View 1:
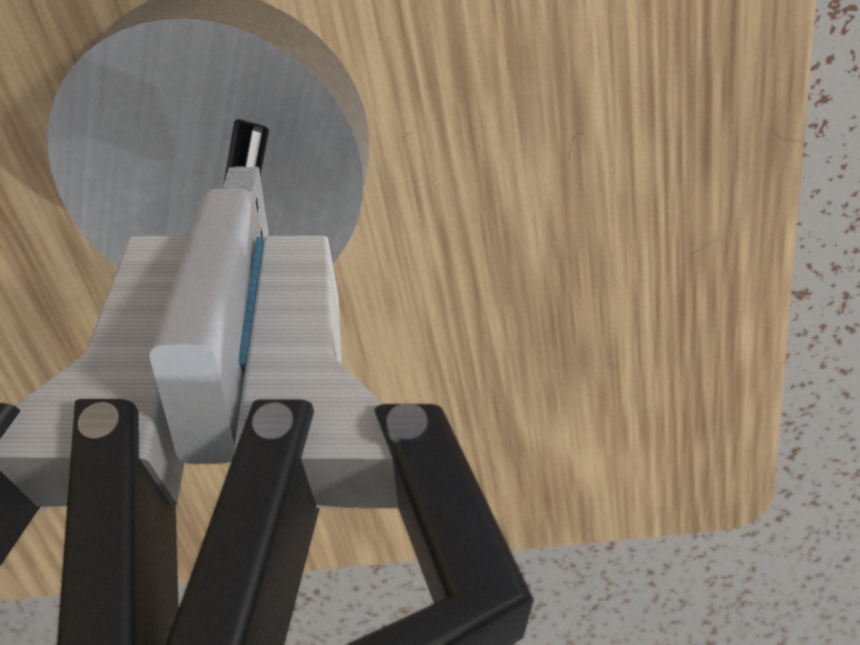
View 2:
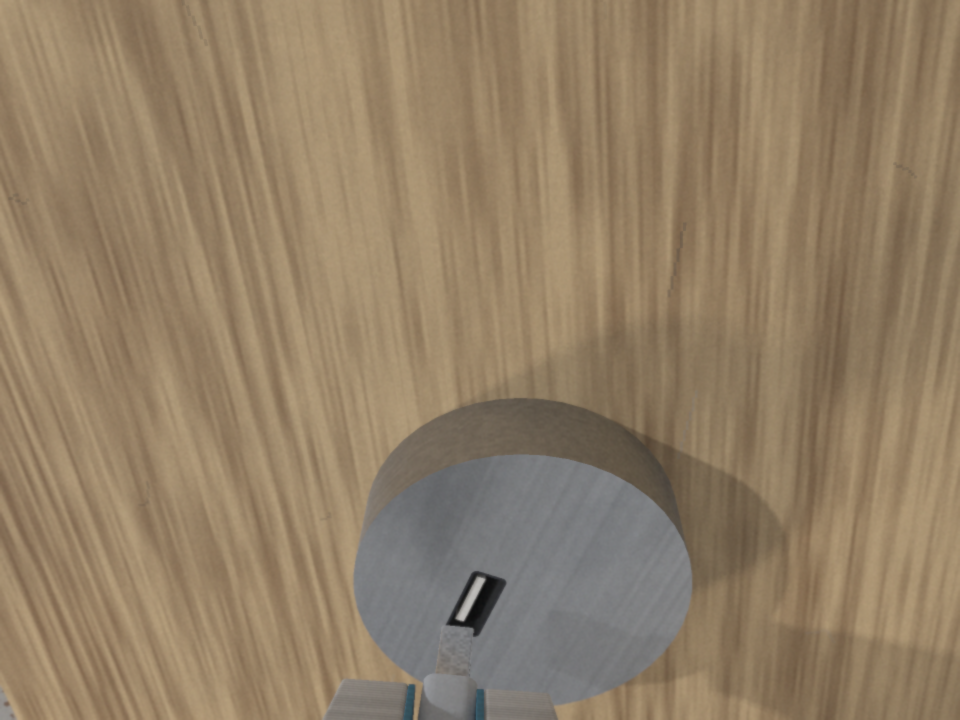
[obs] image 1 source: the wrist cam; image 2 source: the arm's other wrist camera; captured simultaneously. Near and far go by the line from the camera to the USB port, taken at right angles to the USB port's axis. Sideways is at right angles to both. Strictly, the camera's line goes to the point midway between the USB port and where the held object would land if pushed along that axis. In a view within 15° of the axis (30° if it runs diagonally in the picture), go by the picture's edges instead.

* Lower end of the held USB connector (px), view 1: (249, 201)
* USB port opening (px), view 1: (245, 158)
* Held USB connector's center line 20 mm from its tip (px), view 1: (229, 276)
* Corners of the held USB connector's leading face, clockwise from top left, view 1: (228, 166), (258, 165), (268, 234), (240, 235)
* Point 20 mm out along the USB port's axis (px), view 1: (220, 219)
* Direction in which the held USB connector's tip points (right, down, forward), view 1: [-0.02, -0.63, 0.78]
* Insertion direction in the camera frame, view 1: [0.02, -0.60, 0.80]
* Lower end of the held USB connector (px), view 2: (455, 656)
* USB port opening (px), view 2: (475, 604)
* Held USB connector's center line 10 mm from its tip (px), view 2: (449, 710)
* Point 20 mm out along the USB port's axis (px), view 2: (471, 708)
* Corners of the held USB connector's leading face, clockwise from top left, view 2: (442, 623), (473, 626), (468, 688), (437, 685)
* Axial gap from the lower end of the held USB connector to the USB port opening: 12.1 mm
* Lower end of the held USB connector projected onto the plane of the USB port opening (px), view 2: (459, 597)
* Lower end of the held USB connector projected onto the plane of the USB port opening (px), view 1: (262, 166)
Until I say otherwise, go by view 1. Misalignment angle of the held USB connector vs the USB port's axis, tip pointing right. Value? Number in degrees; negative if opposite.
-3
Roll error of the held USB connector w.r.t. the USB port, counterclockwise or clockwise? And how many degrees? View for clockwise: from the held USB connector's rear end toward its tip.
17° counterclockwise
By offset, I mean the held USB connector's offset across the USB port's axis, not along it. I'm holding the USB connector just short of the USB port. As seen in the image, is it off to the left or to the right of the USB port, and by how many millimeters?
To the right, 2.9 mm
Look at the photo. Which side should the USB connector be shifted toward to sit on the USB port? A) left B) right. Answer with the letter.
A
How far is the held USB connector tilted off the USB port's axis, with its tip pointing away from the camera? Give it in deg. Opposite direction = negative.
-1
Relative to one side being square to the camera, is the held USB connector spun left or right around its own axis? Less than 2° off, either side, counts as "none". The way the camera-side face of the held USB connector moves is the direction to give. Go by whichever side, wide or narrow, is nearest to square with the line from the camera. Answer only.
Left
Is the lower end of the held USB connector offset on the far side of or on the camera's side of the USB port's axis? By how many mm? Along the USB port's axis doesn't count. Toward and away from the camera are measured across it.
0.0 mm
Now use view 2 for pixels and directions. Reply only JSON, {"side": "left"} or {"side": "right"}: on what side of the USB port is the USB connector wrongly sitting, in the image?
{"side": "left"}
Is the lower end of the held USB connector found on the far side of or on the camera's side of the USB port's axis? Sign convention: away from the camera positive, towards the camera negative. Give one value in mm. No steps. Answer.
-1.4
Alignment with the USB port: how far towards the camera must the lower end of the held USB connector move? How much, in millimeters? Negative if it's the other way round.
-1.4
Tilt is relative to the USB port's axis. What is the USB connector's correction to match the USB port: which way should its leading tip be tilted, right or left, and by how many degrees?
Left, 2 degrees
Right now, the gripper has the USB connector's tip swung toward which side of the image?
Right
